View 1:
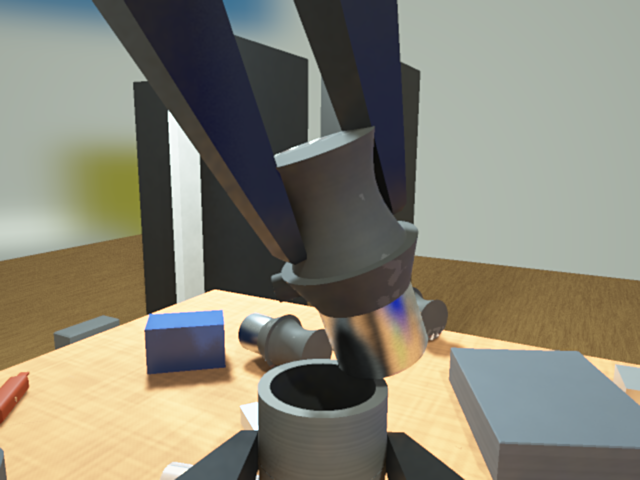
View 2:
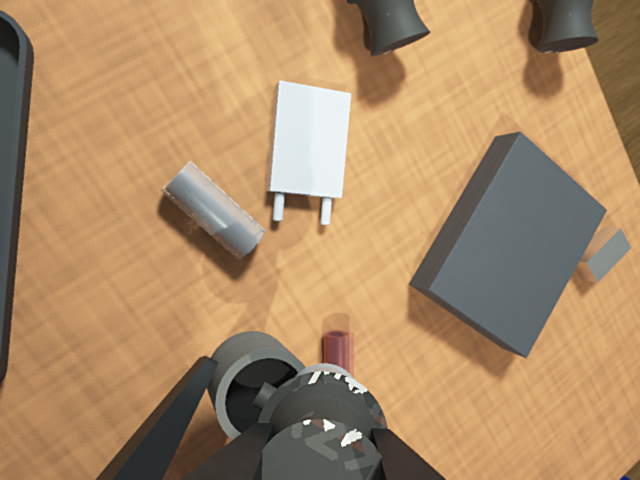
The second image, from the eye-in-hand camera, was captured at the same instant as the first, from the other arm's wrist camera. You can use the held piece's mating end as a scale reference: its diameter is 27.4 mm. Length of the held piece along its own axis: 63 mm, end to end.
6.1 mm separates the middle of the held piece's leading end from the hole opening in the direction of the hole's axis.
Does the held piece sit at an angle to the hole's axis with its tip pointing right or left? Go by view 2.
Right
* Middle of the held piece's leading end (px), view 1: [383, 351]
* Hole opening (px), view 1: [322, 384]
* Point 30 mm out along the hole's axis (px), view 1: [323, 279]
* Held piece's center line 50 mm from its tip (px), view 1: [329, 194]
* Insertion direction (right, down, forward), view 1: [-0.01, 0.99, 0.16]
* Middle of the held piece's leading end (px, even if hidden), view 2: [323, 399]
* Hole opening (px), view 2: [266, 398]
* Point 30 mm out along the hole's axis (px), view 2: [289, 432]
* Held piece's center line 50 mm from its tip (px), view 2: [321, 463]
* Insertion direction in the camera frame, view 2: [-0.34, -0.05, 0.94]
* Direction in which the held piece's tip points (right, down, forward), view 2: [0.02, -0.01, 1.00]
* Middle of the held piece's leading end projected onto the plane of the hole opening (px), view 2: [318, 394]
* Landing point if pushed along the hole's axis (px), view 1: [382, 371]

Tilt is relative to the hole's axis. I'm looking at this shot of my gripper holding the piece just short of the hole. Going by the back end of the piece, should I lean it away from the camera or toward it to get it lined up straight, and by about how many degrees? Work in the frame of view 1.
Away from the camera, 10.2°
